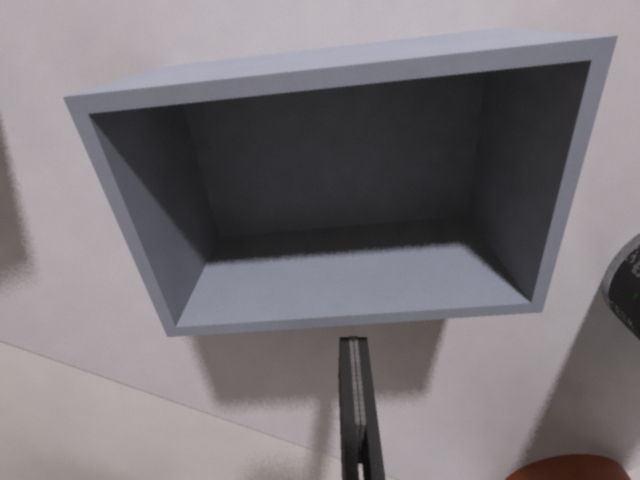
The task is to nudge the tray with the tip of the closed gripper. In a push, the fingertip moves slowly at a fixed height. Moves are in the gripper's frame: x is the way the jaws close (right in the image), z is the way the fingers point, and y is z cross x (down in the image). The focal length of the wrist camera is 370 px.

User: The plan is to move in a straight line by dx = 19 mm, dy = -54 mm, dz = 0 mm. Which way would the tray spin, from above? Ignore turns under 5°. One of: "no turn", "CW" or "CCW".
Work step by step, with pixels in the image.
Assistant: The push goes from [351, 355] to [424, 225].
In the image, it goes mostly up.
The center of mass is at [336, 172]. Projected to the push's height, it's at [339, 205].
The push's line passes right of the center of mass.
Pushing up, right of the center of mass, turns it counterclockwise.
Answer: CCW
